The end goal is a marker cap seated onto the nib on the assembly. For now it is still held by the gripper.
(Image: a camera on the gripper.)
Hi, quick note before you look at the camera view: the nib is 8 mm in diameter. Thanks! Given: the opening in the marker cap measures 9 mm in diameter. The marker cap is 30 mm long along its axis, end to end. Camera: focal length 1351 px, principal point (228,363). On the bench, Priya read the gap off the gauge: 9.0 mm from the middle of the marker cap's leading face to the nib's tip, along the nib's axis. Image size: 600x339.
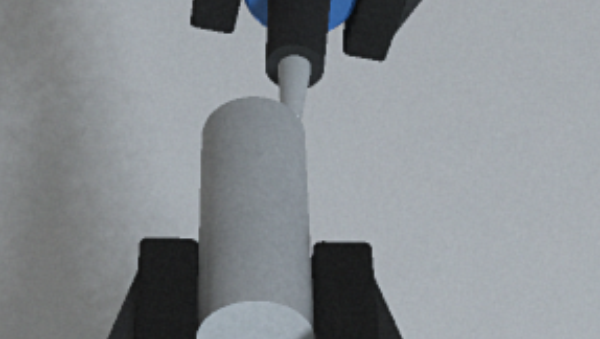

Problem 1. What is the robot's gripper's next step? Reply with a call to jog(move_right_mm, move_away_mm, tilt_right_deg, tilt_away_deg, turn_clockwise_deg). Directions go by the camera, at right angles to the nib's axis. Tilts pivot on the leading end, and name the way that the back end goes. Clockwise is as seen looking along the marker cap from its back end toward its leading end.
jog(4.1, 5.9, -4, 5, 0)
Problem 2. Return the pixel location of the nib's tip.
(290,120)
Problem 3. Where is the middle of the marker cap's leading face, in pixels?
(253,135)
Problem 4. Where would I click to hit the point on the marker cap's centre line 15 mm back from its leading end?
(254,231)
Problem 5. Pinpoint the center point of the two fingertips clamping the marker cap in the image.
(254,266)
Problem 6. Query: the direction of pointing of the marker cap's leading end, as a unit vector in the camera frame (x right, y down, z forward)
[0.00, -0.76, 0.65]
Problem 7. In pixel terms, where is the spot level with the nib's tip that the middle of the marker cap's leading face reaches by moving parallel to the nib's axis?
(258,79)
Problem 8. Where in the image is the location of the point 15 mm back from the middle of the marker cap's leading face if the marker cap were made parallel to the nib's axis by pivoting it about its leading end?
(243,238)
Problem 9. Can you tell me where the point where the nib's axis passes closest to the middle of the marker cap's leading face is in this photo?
(286,176)
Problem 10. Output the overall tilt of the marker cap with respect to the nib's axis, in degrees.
6
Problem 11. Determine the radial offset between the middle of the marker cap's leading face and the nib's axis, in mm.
7.2
